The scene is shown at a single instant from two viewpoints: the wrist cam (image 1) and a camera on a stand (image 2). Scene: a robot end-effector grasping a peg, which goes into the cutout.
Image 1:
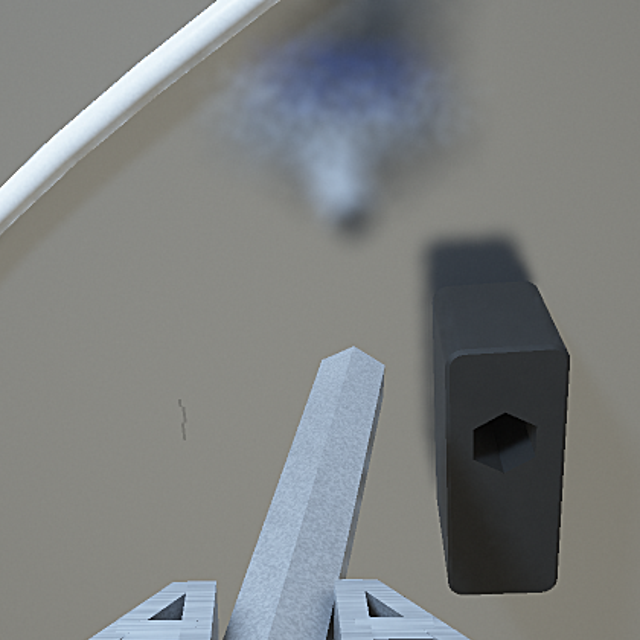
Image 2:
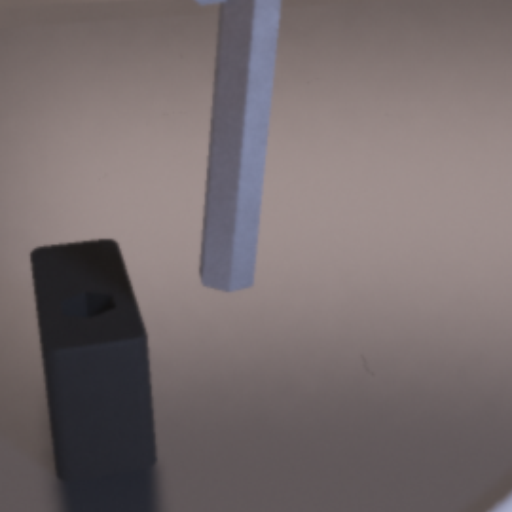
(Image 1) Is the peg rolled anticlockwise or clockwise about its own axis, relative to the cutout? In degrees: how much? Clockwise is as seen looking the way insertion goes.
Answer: 6° clockwise
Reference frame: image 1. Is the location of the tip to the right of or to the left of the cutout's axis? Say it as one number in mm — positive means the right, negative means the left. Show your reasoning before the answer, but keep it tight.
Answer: Tip at [353, 377], cutout at [504, 443]
Gap along the axis ≈ 12.0 mm
Pushed straight in, it lands at [353, 347]
Its miss has a component of 135.2 px to the left
Scale that way ≈ 5.36 px/mm
Offset = 135.2 / 5.36 = 25.2 mm
Final answer: -25.2
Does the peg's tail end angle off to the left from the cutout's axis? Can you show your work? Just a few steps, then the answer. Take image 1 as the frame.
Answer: Tip at [353, 377]
50 mm back along its center line: [303, 557]
If it were straight, that would be at [352, 559]
The difference has a component of 47.7 px to the left
At about 7.92 px/mm, that's 47.7 / 7.92 = 6.0 mm
Its tail end leans asin(6.0 / 50) = 7° that way, so its tip points to the right
Final answer: yes
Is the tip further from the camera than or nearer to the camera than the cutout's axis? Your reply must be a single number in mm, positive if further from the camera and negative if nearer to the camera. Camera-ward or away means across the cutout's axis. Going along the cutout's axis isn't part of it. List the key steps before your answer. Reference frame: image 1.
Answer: Image 1: tip at [353, 377], cutout at [504, 443]
Image 2: tip at [225, 281], cutout at [88, 304]
Let g be the gap along the axis, d the offset away from image 1's camera, and s the offset to the right in image 1
s ≈ -25.2 mm
In image 1 it looks -17.4 mm out along the axis: 0.54 g + 0.84 d + 0.11 s = -17.4
In image 2 it looks 1.7 mm out along the axis: 0.9 g + 0.43 d - 0.07 s = 1.7
Solving: g = 11.9 mm, d = -25.1 mm
Final answer: -25.1
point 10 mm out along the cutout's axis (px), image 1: [512, 471]
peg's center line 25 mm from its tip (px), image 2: [235, 168]
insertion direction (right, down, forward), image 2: [0.04, 0.93, 0.37]
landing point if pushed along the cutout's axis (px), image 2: [228, 331]
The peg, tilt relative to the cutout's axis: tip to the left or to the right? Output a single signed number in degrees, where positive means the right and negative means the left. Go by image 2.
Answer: -7
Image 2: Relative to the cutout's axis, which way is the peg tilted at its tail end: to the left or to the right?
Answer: right
